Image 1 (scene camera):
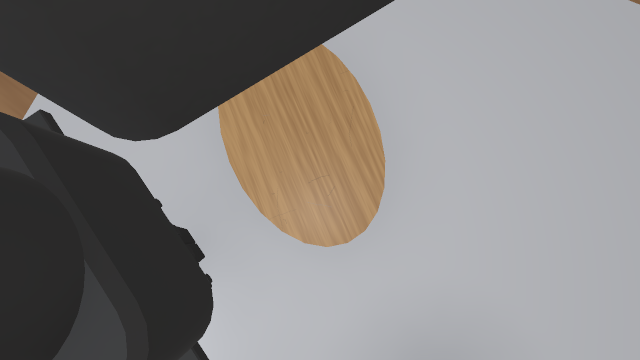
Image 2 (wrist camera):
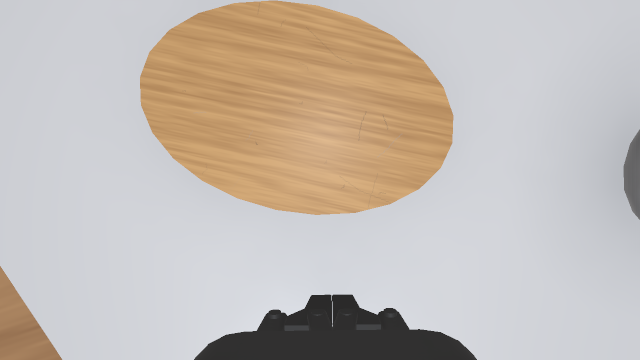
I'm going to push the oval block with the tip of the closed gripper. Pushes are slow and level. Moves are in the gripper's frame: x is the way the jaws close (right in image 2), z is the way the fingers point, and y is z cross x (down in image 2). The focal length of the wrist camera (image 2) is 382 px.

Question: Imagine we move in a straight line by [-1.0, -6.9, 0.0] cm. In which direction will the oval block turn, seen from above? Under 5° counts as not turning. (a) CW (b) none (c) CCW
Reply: b

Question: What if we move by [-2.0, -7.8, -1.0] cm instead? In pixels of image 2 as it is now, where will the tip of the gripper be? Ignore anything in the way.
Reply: [272, 118]
